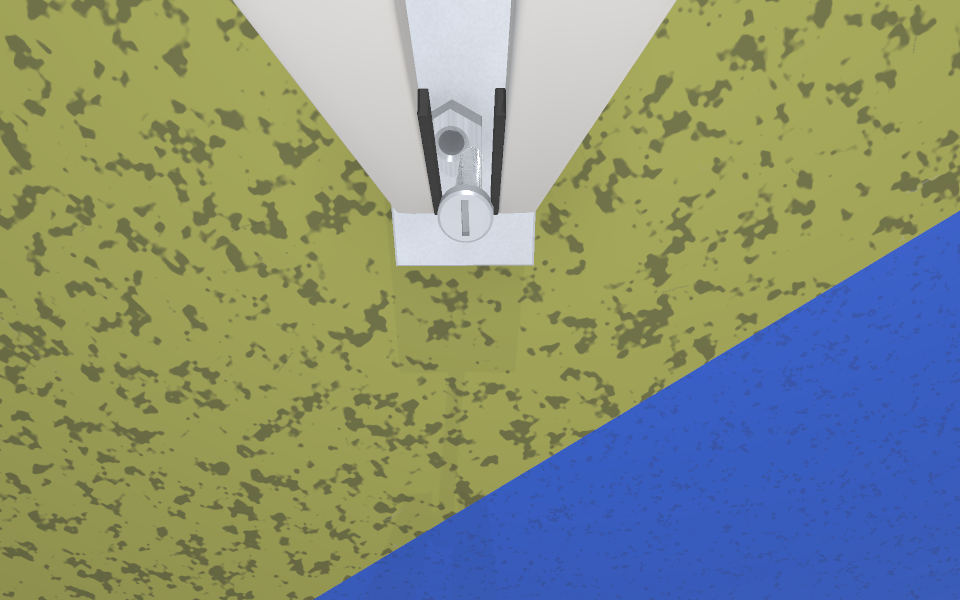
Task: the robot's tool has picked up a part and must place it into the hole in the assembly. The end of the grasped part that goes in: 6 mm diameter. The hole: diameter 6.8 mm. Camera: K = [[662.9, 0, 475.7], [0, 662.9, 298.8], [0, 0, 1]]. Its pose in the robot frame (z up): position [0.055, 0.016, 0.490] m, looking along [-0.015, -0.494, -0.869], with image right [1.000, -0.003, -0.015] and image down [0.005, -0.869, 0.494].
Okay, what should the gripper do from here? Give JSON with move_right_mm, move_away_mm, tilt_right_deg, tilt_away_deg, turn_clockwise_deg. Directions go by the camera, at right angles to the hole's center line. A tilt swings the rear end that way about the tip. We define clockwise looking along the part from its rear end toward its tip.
{"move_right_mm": -5.7, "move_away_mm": -0.8, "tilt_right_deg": 1, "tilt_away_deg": 0, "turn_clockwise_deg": 0}

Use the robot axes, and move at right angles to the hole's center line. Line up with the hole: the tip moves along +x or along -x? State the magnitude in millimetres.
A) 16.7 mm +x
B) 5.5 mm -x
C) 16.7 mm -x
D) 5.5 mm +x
B

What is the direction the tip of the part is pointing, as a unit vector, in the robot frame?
[0.01, 0.00, -1.00]

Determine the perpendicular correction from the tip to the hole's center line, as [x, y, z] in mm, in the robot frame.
[-5.5, 1.5, 0.0]

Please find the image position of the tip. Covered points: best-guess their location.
(471, 157)

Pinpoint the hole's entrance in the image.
(451, 144)

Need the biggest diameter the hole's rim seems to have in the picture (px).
26 px

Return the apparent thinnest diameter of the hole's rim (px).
25 px

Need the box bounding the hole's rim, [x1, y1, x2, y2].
[438, 131, 464, 156]

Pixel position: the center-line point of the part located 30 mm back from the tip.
(467, 201)

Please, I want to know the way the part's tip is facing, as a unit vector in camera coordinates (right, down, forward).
[0.03, -0.49, 0.87]

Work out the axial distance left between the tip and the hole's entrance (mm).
6.8 mm

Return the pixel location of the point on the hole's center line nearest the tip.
(449, 152)

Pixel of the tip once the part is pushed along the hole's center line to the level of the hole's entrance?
(472, 149)

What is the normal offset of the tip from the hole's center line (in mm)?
5.7 mm
